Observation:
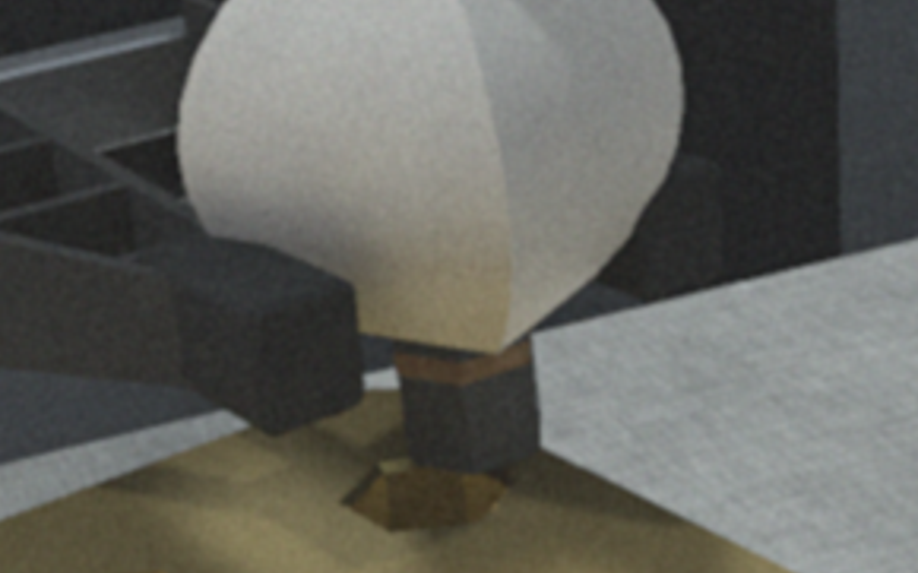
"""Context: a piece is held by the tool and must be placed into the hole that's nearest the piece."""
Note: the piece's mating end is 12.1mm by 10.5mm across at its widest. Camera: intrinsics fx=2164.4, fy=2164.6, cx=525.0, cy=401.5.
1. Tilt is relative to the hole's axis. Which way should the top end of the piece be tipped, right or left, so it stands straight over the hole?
It should be tipped right.
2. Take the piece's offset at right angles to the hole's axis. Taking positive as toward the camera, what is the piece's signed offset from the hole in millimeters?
-6 mm
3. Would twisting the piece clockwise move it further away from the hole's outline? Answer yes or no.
No
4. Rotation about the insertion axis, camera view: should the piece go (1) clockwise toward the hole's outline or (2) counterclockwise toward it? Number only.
1
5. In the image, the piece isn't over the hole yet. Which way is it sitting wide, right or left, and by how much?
Right, 4 mm
